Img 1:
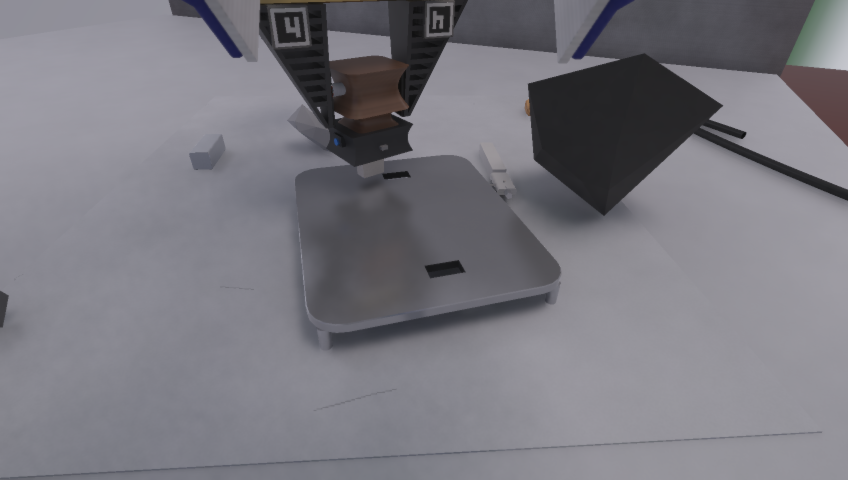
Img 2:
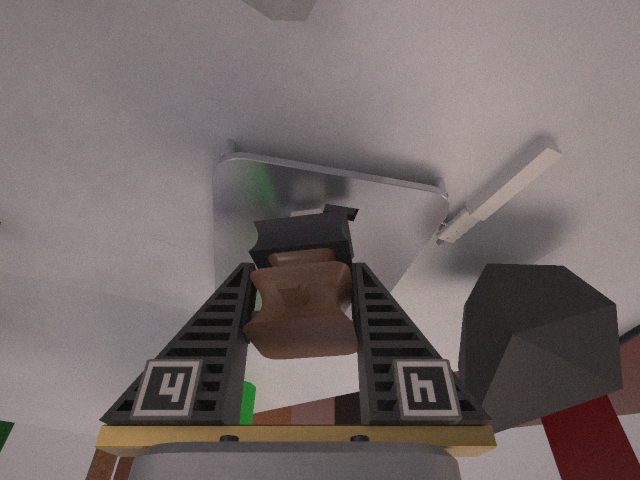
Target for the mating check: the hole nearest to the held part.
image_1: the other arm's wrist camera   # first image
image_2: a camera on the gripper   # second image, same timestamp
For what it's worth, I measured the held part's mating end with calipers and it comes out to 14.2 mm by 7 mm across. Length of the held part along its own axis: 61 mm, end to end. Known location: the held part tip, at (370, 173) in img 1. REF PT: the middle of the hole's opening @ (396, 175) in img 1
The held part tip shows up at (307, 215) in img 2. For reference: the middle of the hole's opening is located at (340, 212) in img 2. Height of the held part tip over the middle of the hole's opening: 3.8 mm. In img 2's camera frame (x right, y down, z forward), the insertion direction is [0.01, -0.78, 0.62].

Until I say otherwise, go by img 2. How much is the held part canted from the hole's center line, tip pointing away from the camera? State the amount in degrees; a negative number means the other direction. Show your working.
Tip at (307, 215)
50 mm back along its center line: (304, 311)
If it were straight, that would be at (303, 312)
The difference has a component of 0.6 px closer to the camera
At about 1.23 px/mm, that's 0.6 / 1.23 = 0.5 mm
Its tail end leans asin(0.5 / 50) = 1° that way, so its tip points farther from the camera
So: 1

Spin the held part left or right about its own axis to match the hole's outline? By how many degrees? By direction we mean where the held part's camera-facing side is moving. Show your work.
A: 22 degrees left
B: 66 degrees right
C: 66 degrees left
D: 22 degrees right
Across its tip, its midline runs from (293, 216) to (321, 213)
Matched to the hole, that would run from (293, 212) to (321, 217)
So it's rolled about 22° left
So: D

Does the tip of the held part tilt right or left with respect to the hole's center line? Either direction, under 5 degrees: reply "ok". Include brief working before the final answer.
Tip at (307, 215)
50 mm back along its center line: (304, 311)
If it were straight, that would be at (303, 312)
The difference has a component of 1.5 px right
At about 2.64 px/mm, that's 1.5 / 2.64 = 0.6 mm
Its tail end leans asin(0.6 / 50) = 1° that way, so its tip points left
So: ok

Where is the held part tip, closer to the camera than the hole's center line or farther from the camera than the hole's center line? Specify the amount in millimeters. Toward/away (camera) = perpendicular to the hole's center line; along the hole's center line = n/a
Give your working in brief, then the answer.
Img 2: tip at (307, 215), hole at (340, 212)
Img 1: tip at (370, 173), hole at (396, 175)
Let g be the gap along the axis, d the offset away from img 2's camera, and s the offset to the right in img 2
s ≈ -15.5 mm
In img 2 it looks 0.5 mm out along the axis: 0.73 g + 0.68 d + 0.04 s = 0.5
In img 1 it looks 1.5 mm out along the axis: 0.9 g - 0.4 d + 0.19 s = 1.5
Solving: g = 3.8 mm, d = -2.5 mm
So: 2.5 mm closer

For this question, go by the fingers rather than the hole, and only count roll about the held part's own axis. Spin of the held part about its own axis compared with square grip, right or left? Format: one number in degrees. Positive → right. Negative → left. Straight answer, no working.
-10
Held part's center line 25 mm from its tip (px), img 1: (368, 132)
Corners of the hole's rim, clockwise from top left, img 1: (381, 173), (407, 170), (411, 177), (384, 180)
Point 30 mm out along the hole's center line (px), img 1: (395, 127)
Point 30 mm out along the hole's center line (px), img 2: (341, 264)
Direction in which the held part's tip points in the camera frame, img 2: [0.00, -0.77, 0.63]
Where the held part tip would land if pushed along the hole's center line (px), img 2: (307, 209)
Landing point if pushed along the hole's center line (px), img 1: (371, 179)
